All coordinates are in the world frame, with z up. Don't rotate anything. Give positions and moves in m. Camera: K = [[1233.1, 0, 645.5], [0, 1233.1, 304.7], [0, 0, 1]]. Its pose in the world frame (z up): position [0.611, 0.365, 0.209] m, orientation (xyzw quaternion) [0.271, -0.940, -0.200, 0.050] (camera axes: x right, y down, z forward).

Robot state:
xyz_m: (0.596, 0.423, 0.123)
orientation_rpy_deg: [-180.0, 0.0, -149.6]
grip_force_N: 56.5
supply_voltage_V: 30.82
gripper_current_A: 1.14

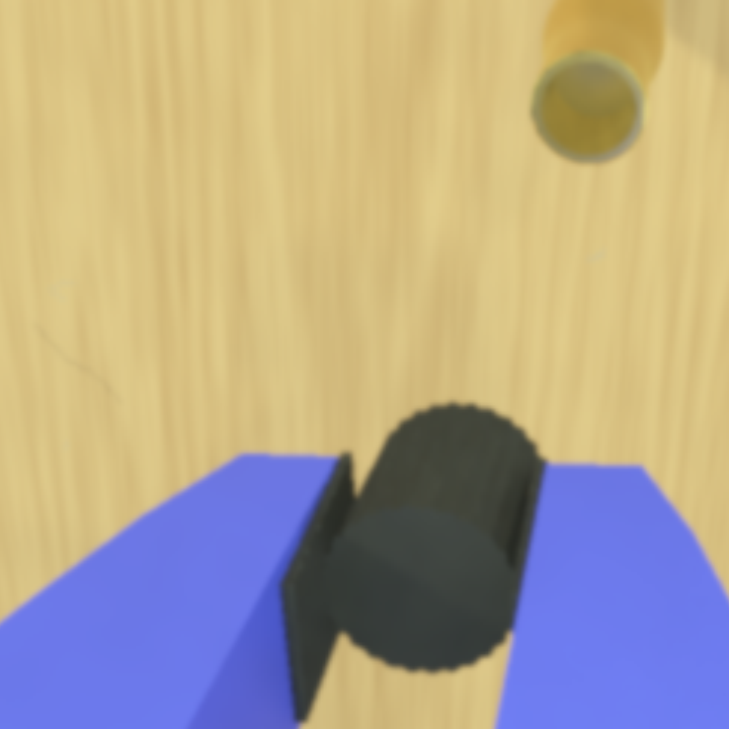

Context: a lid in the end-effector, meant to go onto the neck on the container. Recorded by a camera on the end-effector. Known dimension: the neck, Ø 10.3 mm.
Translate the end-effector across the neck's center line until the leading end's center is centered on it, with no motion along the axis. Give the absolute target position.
(0.602, 0.392, 0.123)
